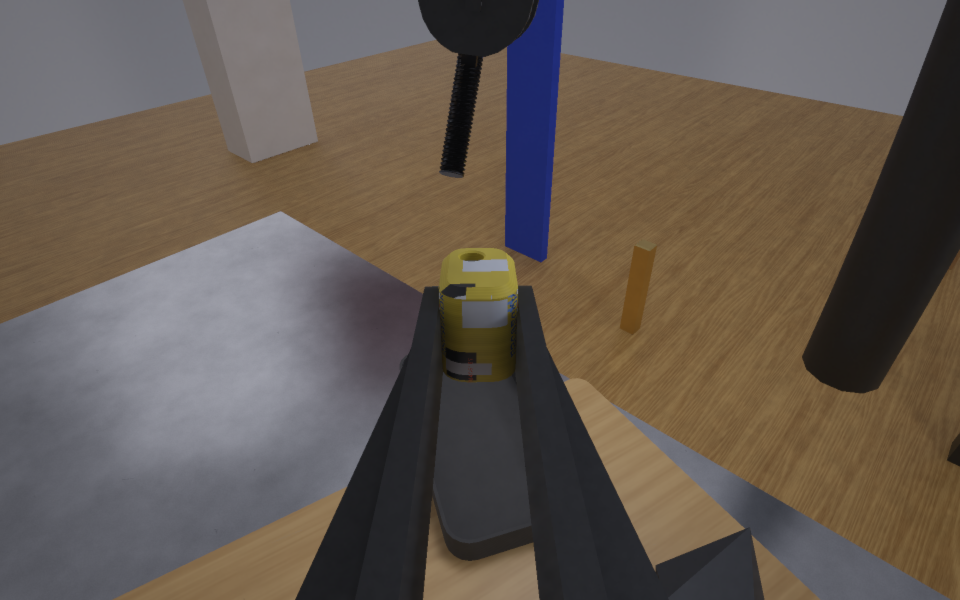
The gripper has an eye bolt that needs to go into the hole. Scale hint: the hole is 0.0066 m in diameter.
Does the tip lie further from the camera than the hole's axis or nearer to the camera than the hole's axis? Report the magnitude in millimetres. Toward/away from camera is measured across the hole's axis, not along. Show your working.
Tip at [451, 175], hole at [471, 255]
Gap along the axis ≈ 25.9 mm
Pushed straight in, it lands at [454, 278]
Its miss has a component of 21.9 px nearer to the camera
Scale that way ≈ 1.58 px/mm
Offset = 21.9 / 1.58 = 13.9 mm
So: nearer, 13.9 mm
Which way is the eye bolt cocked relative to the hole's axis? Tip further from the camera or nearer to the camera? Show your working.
If it were straight, the eye bolt would be seen about 75° from end-on
It's seen about 100° from end-on
Its tail end leans 100 - 75 = 25° further from the camera, so its tip points nearer to the camera
So: nearer
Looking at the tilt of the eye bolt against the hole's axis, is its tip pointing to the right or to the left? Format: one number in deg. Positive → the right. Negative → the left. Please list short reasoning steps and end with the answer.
Tip at [451, 175]
20 mm back along its center line: [465, 87]
If it were straight, that would be at [448, 80]
The difference has a component of 16.8 px to the right
At about 4.58 px/mm, that's 16.8 / 4.58 = 3.7 mm
Its tail end leans asin(3.7 / 20) = 11° that way, so its tip points to the left
So: -11
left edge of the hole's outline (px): [459, 256]
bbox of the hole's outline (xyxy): [459, 251, 483, 260]
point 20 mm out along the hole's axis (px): [470, 183]
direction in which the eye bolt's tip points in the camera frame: [-0.16, 0.99, 0.03]
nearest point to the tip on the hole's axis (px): [470, 160]
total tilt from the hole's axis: 28°
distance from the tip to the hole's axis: 14.6 mm
